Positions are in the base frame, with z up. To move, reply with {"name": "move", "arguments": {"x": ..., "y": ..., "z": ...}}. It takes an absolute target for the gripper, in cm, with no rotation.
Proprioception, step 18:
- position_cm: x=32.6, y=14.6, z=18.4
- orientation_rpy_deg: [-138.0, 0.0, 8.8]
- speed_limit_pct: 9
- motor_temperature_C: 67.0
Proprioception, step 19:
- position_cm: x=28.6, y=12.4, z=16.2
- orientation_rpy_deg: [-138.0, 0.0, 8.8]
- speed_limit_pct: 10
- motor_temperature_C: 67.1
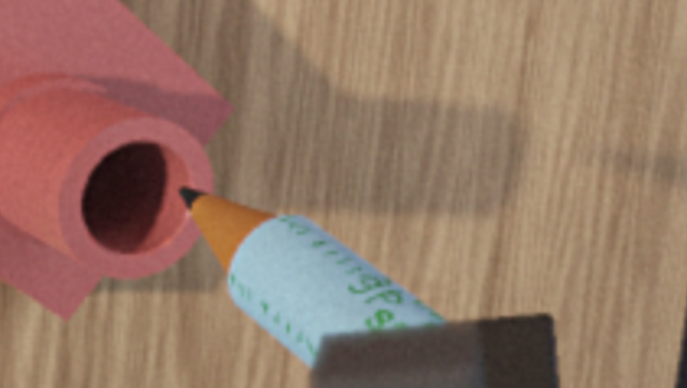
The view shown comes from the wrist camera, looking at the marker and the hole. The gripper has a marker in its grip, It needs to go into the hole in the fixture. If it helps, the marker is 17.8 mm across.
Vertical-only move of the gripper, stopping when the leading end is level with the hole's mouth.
{"name": "move", "arguments": {"x": 28.6, "y": 12.4, "z": 14.7}}
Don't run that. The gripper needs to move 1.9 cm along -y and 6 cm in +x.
{"name": "move", "arguments": {"x": 34.6, "y": 10.5, "z": 16.2}}
